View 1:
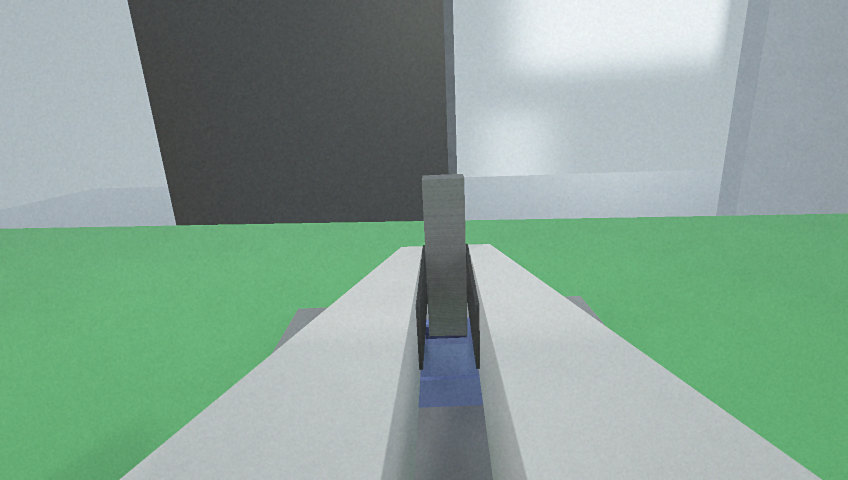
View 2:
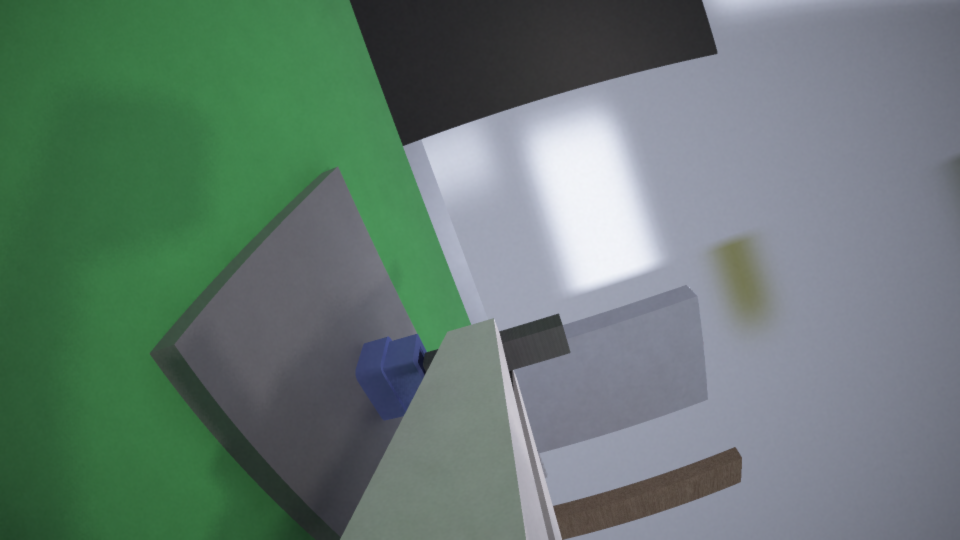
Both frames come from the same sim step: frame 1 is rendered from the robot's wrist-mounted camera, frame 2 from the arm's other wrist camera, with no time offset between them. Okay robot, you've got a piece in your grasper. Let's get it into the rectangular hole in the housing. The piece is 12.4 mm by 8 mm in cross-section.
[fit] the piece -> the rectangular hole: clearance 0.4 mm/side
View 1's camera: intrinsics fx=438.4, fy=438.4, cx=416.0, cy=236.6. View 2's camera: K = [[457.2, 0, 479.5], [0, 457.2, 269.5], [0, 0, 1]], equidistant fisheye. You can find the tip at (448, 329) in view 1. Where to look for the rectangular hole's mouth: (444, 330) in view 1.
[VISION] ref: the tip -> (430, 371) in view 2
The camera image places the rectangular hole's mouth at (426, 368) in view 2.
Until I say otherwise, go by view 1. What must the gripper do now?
Turn the piece 3 degrees counterclockwise, as seen from its back end. Move the piece 1.1 mm left and 1.2 mm away from the camera. Then push it straight in.
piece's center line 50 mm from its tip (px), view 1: (443, 180)
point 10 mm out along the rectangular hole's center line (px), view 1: (443, 303)
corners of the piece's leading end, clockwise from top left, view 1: (429, 324), (466, 323), (467, 335), (429, 336)
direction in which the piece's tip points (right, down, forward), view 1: [0.05, 0.96, 0.29]
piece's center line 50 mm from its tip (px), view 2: (561, 334)
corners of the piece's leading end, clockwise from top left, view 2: (424, 352), (437, 377), (435, 390), (422, 365)
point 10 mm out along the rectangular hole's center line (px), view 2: (451, 361)
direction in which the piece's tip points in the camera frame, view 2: [-0.95, 0.30, 0.13]
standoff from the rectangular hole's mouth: 1.1 mm
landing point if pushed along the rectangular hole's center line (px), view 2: (427, 372)
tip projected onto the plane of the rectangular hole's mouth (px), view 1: (448, 332)
